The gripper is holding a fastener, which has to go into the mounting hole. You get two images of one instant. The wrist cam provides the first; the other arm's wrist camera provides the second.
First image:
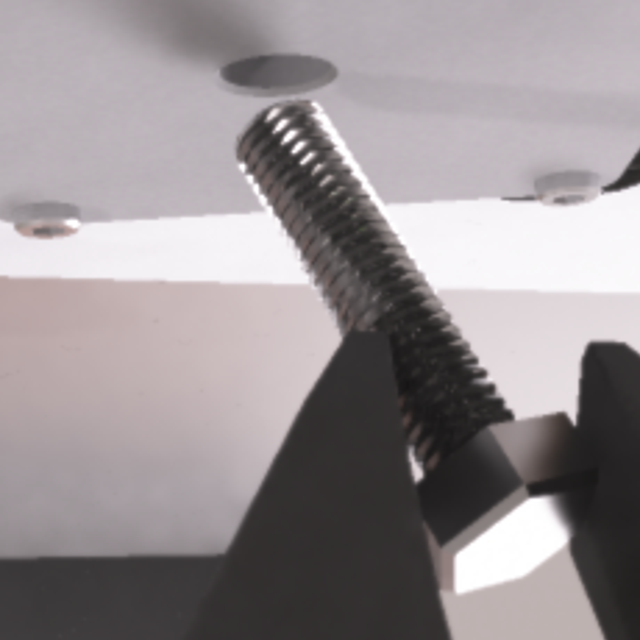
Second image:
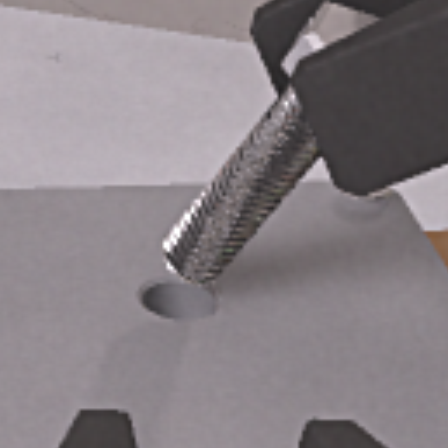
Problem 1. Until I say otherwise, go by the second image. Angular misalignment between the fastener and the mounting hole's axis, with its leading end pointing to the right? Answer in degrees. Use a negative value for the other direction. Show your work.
Leading end at (188, 260)
20 mm back along its center line: (273, 158)
If it were straight, that would be at (204, 108)
The difference has a component of 73.2 px to the right
At about 8.81 px/mm, that's 73.2 / 8.81 = 8.3 mm
Its rear end leans asin(8.3 / 20) = 25° that way, so its leading end points to the left
So: -25
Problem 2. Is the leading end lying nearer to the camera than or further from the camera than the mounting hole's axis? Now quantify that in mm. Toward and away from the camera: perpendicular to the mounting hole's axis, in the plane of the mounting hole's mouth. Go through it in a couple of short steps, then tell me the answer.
The second image: leading end at (188, 260), mounting hole at (179, 297)
The first image: leading end at (277, 131), mounting hole at (275, 76)
Let g be the gap along the axis, d the offset away from the second image's camera, and s the offset to the right in the second image
s ≈ 0.6 mm
In the second image it looks 4.4 mm out along the axis: 0.86 g + 0.51 d = 4.4
In the first image it looks -0.2 mm across the axis (right is positive): -0.95 d + 0.3 s = -0.2
Solving: g = 4.9 mm, d = 0.4 mm
So: 0.4 mm further
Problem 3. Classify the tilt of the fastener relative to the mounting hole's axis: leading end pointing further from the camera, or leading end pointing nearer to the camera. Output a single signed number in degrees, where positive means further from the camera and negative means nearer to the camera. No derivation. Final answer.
17
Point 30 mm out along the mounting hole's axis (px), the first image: (300, 445)
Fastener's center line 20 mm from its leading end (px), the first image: (393, 322)
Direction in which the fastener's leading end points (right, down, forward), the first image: [-0.47, -0.72, 0.52]
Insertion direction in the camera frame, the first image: [-0.08, -0.96, 0.28]
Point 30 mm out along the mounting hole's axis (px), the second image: (203, 69)
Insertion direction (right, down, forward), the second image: [-0.07, 0.88, 0.48]
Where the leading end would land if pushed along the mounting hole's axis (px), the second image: (184, 296)
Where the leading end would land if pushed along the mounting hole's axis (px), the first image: (273, 73)
